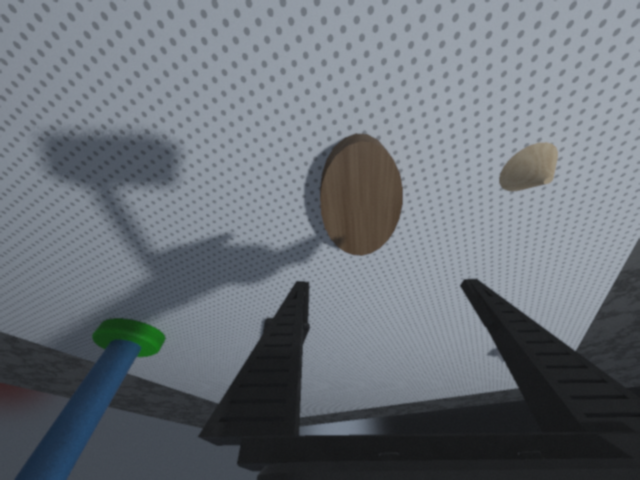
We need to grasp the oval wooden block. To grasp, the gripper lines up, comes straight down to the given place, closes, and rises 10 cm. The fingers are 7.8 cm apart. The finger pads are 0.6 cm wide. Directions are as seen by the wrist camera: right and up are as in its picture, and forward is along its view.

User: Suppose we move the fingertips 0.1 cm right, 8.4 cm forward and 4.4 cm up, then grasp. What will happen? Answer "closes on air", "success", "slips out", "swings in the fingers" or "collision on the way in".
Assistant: success

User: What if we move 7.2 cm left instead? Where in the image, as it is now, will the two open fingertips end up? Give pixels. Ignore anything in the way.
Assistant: (169, 284) and (320, 281)

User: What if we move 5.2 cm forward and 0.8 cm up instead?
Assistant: (312, 260) and (416, 258)

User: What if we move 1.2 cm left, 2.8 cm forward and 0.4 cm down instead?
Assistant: (292, 281) and (414, 280)

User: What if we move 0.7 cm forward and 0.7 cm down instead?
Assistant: (310, 294) and (452, 292)
